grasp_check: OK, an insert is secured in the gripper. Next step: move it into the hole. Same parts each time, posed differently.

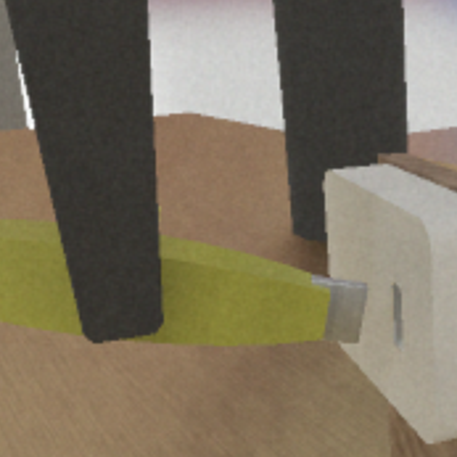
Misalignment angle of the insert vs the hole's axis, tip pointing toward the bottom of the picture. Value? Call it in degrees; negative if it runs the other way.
+17

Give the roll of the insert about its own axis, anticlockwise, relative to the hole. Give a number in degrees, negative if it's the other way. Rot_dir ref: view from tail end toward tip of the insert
0

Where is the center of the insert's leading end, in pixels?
[362, 313]

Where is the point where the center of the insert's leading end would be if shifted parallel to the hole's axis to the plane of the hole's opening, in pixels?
[396, 307]

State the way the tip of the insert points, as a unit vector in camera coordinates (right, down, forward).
[0.97, 0.14, 0.19]

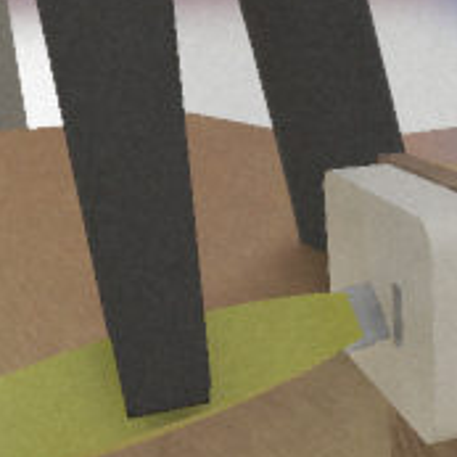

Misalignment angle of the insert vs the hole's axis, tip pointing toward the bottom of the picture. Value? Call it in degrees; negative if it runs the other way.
-7

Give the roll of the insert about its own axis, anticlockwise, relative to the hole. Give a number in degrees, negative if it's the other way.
+32

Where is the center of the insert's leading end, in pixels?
[377, 310]

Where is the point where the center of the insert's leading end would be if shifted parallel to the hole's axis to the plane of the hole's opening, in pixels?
[394, 307]

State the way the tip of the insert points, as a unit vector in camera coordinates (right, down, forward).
[0.83, -0.24, 0.51]

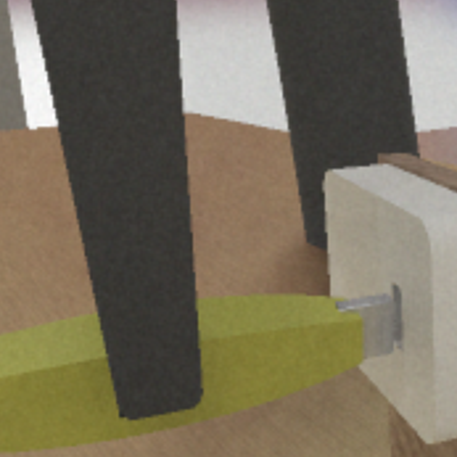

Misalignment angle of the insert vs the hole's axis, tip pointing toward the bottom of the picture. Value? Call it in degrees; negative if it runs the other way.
0

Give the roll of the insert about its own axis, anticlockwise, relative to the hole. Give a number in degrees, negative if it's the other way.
-8

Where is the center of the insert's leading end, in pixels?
[390, 323]

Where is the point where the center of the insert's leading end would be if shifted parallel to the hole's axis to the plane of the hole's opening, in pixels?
[403, 321]

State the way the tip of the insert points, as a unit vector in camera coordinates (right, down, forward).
[0.93, -0.14, 0.35]

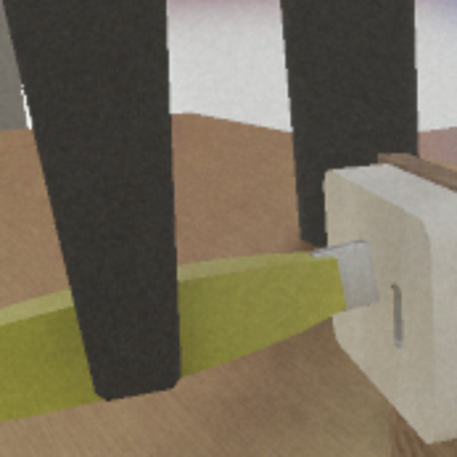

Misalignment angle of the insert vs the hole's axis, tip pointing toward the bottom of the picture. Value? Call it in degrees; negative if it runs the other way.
-5

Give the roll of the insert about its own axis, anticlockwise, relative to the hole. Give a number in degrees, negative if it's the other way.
+6

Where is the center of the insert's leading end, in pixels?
[371, 270]

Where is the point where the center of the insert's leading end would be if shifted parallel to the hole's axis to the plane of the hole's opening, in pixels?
[403, 265]

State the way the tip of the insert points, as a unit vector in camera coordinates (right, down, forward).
[0.92, -0.23, 0.32]

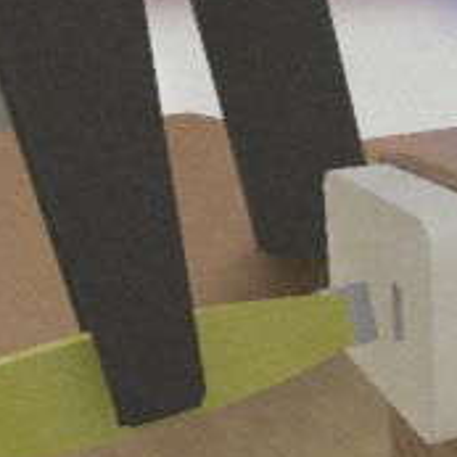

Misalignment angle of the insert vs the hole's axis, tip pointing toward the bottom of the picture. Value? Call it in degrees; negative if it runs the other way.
-5

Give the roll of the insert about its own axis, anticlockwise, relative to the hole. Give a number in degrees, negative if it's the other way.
+17

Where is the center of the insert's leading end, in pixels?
[368, 310]

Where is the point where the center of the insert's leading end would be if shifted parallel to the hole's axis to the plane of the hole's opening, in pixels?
[395, 305]

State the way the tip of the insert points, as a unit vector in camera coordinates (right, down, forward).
[0.79, -0.19, 0.58]

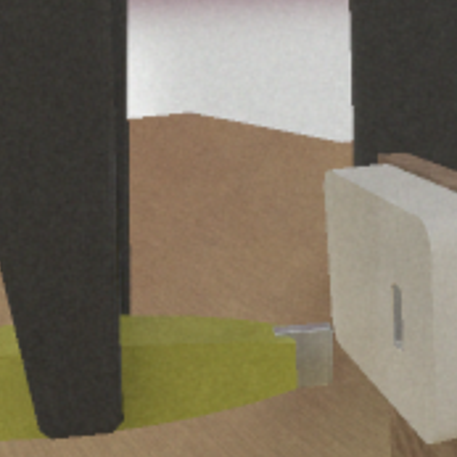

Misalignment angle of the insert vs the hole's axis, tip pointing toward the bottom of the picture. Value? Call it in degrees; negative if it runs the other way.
+6

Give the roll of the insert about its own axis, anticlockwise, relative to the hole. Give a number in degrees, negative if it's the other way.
0

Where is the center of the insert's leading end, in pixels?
[331, 353]

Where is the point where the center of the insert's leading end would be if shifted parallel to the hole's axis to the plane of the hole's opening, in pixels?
[396, 341]

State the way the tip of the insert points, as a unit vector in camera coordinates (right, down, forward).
[0.97, -0.06, 0.23]

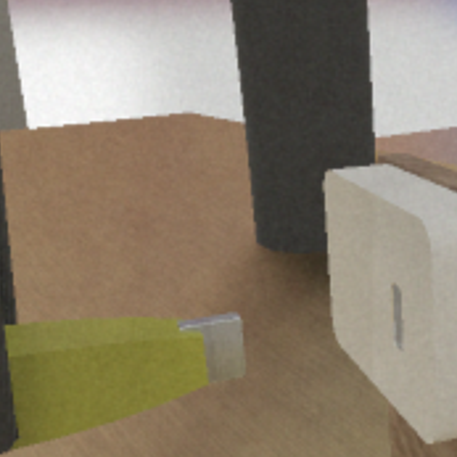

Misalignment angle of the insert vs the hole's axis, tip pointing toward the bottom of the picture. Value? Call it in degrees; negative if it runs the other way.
0

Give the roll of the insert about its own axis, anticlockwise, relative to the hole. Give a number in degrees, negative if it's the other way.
0

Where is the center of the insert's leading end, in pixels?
[241, 344]

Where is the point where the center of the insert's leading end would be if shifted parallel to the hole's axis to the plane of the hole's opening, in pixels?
[397, 316]

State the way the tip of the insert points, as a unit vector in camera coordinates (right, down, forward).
[0.93, -0.14, 0.34]

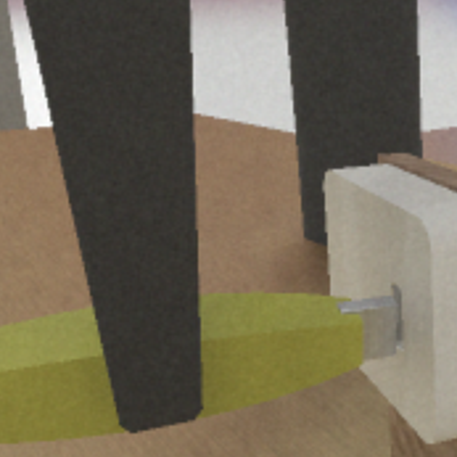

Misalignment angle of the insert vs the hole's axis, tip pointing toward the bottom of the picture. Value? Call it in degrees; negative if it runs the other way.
+2

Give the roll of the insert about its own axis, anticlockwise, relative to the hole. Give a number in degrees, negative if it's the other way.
-12

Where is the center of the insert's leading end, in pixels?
[393, 325]

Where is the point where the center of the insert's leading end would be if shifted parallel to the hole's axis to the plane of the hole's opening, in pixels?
[407, 323]

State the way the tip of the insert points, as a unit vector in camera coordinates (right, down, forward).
[0.95, -0.12, 0.29]
